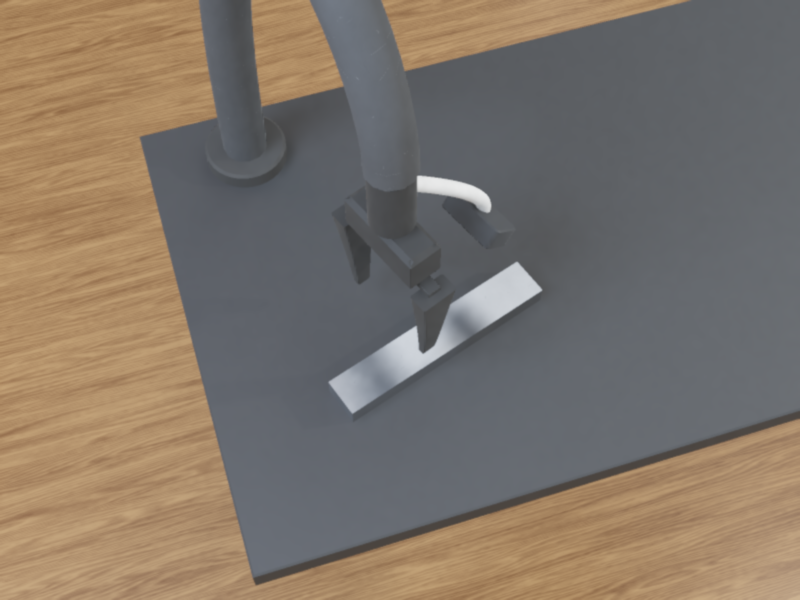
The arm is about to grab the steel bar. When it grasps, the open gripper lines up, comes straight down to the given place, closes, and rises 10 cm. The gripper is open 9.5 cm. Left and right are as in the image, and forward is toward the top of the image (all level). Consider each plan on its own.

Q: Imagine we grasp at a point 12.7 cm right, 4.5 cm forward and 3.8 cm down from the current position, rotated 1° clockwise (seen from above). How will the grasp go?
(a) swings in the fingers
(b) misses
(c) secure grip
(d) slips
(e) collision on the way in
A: a

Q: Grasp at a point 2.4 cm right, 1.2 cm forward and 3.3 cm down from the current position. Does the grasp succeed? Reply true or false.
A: false

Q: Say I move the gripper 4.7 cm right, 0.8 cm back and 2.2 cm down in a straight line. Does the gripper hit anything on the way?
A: No.
